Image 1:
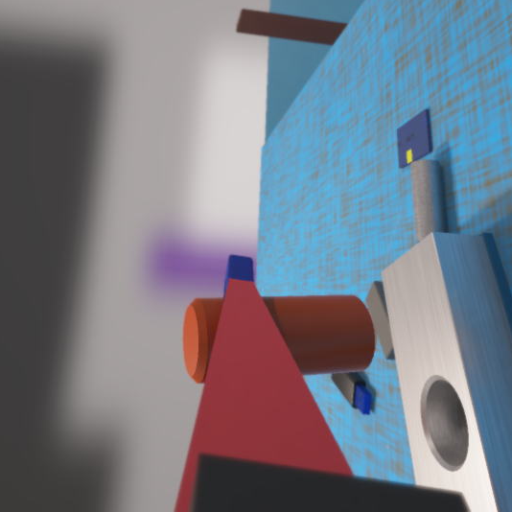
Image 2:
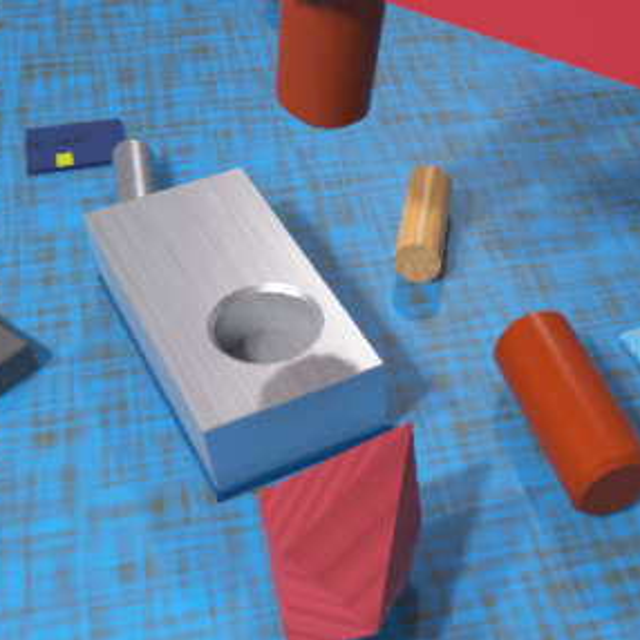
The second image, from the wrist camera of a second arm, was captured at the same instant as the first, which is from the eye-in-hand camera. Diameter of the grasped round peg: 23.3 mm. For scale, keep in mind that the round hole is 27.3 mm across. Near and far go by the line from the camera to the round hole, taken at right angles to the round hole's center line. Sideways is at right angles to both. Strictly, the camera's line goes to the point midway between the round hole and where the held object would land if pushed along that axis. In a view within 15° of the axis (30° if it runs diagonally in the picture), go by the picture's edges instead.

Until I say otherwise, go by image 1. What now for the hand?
Tilt the grasped round peg's rear end 6° up in the image and 9° farther from the camera, pivoting on its leading end. Shift the grasped round peg 26 mm down in the image and 26 mm farther from the camera. Then push it straight in.
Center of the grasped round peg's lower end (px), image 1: [359, 331]
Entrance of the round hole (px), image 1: [442, 421]
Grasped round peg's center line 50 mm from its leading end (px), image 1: [212, 338]
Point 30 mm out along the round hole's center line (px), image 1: [363, 418]
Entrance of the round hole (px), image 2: [266, 322]
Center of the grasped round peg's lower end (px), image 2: [322, 103]
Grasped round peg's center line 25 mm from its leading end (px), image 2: [333, 5]
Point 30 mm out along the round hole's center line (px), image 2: [250, 227]
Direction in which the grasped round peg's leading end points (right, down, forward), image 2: [-0.20, 0.53, 0.83]
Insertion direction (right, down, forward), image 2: [-0.03, 0.57, 0.82]
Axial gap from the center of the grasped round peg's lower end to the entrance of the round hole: 41 mm
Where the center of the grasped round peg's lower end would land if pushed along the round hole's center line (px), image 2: [333, 239]
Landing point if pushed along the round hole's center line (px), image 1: [474, 338]
